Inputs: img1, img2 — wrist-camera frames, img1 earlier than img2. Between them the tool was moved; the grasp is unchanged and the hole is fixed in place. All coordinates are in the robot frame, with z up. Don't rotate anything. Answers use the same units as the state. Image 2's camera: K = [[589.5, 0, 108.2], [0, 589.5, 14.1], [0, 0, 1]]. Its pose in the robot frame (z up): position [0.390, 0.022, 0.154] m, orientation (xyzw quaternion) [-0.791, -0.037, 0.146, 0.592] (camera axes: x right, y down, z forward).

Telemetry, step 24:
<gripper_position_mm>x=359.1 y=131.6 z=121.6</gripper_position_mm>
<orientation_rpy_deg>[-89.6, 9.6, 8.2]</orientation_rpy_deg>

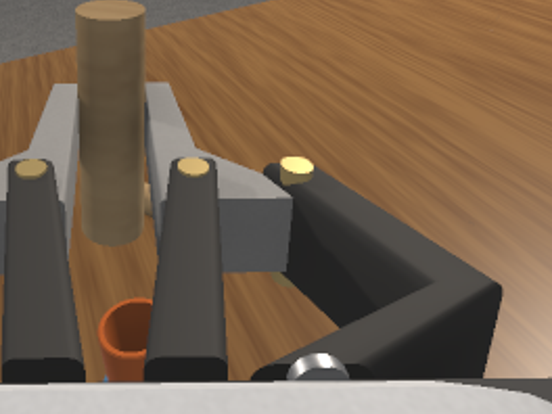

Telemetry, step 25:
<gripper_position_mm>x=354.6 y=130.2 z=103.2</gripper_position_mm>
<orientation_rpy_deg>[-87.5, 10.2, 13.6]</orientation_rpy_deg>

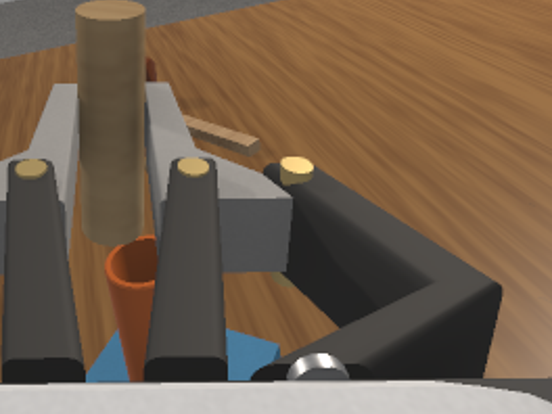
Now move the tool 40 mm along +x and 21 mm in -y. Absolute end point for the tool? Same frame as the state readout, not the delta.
x=394.6 y=109.2 z=103.2

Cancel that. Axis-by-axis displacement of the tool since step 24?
x=-4.5 y=-1.4 z=-18.4

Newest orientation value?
[-87.5, 10.2, 13.6]
